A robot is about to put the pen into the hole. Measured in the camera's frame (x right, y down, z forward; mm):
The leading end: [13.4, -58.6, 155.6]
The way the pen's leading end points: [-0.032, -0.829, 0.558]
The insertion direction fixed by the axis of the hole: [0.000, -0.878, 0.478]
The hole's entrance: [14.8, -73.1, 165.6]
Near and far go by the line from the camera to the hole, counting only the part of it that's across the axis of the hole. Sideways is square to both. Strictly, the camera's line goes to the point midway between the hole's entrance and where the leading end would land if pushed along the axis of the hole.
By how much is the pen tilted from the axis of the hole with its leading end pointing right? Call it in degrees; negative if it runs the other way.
-2

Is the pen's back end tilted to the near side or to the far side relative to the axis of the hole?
near side

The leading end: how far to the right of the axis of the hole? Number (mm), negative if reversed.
-1.1

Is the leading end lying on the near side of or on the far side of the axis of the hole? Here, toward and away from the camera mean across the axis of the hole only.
near side
